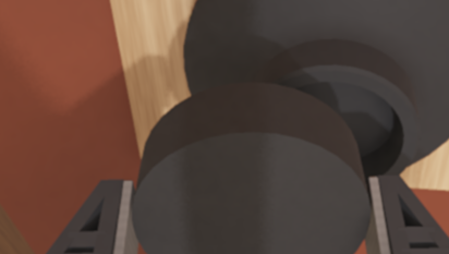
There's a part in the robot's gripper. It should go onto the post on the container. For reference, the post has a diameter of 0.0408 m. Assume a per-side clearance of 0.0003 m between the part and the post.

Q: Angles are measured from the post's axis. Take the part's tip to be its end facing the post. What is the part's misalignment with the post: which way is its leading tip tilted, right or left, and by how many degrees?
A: Left, 7 degrees

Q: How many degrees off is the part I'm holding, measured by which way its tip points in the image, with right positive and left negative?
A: -7°

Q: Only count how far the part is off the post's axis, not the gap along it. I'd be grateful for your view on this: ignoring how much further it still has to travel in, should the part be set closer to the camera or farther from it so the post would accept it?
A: farther

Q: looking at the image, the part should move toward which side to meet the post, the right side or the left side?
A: the right side

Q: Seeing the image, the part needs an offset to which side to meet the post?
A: The right
